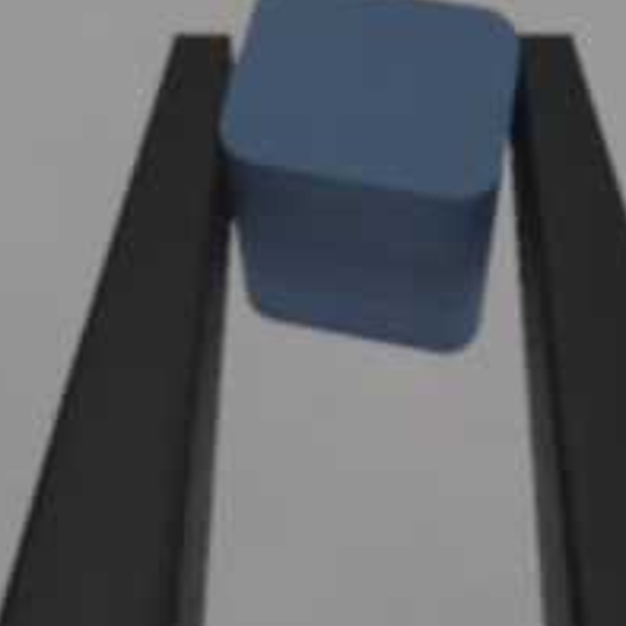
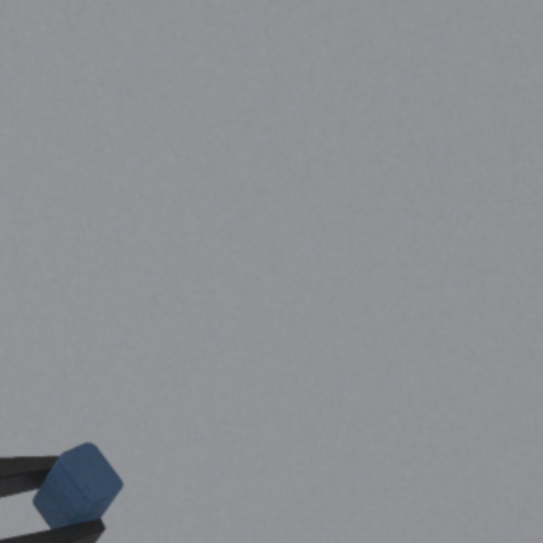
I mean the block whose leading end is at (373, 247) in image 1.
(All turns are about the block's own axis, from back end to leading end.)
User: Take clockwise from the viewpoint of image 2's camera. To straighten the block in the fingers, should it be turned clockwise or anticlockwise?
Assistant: clockwise
